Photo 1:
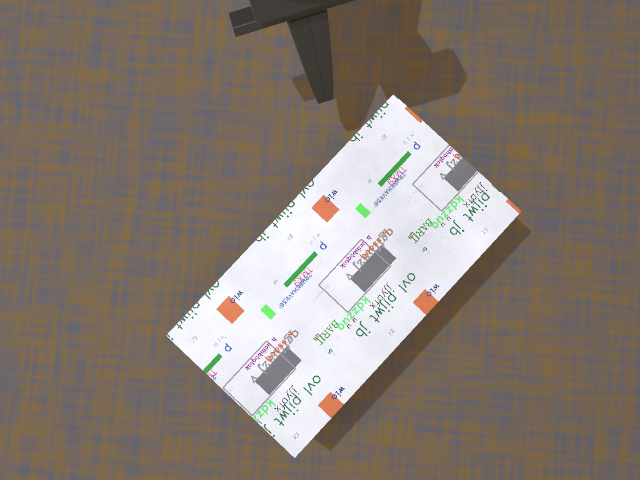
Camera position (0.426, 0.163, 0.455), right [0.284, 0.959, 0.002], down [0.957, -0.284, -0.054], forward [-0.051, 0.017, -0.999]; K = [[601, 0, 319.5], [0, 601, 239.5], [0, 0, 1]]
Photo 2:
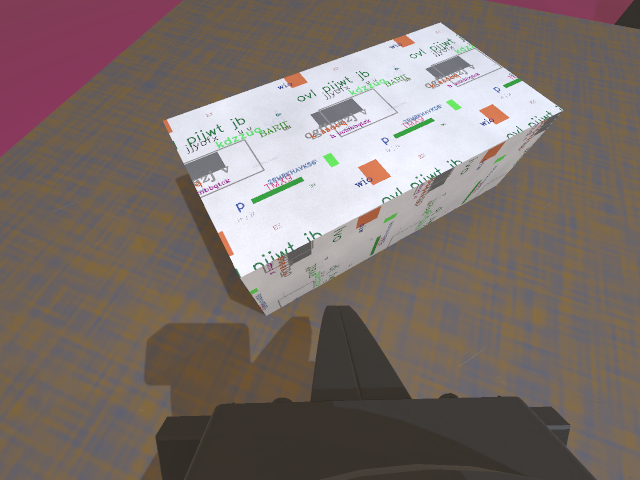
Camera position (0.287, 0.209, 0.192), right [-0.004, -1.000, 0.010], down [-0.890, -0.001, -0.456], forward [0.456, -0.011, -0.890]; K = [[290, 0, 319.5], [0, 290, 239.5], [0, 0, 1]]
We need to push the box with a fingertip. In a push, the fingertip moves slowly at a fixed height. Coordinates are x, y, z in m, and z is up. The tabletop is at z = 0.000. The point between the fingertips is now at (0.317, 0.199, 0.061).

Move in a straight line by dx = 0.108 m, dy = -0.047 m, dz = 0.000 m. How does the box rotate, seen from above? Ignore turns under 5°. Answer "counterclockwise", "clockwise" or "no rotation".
counterclockwise
